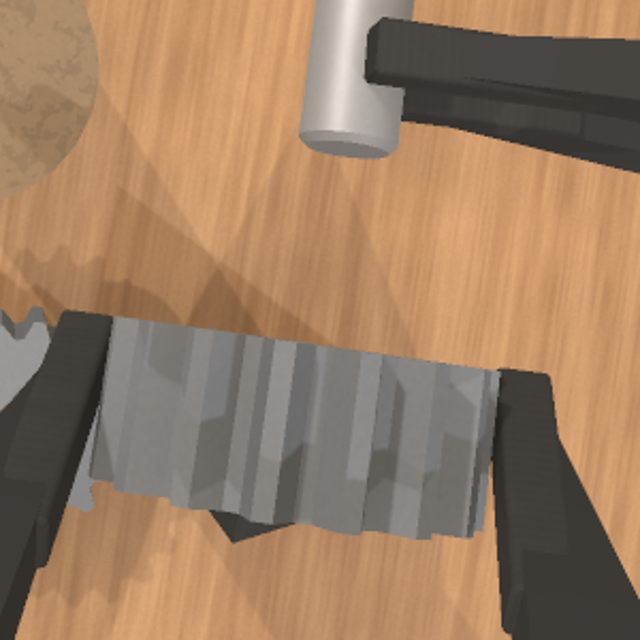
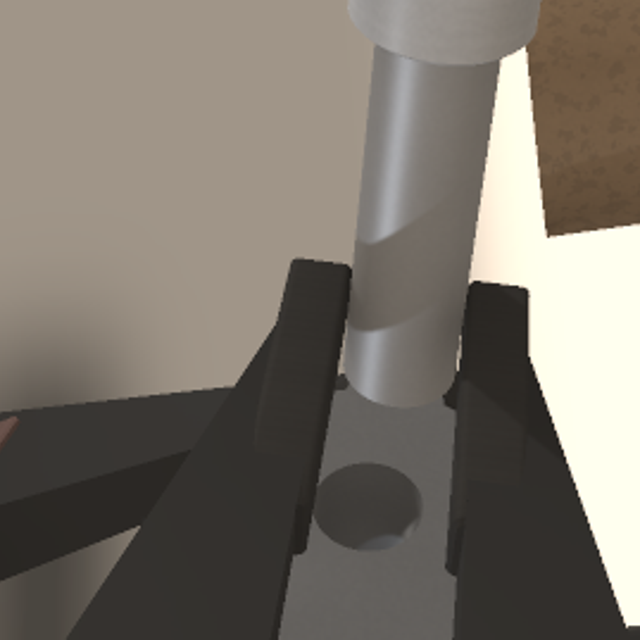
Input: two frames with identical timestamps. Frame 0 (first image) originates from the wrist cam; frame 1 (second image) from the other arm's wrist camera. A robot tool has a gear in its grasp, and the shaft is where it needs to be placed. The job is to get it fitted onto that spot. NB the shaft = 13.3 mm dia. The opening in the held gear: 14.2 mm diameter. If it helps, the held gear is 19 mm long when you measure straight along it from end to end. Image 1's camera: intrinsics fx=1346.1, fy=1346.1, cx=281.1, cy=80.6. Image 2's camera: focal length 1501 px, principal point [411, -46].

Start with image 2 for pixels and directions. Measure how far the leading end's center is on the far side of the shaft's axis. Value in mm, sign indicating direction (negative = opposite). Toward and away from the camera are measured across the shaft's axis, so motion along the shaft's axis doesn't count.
2.8
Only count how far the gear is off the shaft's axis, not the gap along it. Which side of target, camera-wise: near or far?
Far.
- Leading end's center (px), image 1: [305, 343]
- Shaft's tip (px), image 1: [347, 149]
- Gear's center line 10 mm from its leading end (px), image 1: [294, 423]
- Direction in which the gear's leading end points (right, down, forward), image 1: [0.14, -0.97, 0.18]
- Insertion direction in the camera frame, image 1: [0.13, -0.96, 0.23]
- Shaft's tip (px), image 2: [398, 372]
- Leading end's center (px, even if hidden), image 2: [367, 505]
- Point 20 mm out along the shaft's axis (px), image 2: [383, 492]
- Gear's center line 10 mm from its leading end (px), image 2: [365, 559]
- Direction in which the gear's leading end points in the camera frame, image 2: [0.05, -0.88, -0.47]
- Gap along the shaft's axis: 25.8 mm
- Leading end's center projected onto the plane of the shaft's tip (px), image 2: [385, 354]
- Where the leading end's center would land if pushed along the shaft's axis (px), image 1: [329, 144]
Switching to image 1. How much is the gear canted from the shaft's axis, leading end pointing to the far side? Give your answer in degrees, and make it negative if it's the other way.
-3
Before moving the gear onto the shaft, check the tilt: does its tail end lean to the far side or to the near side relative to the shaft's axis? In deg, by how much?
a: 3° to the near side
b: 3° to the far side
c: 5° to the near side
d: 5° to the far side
b
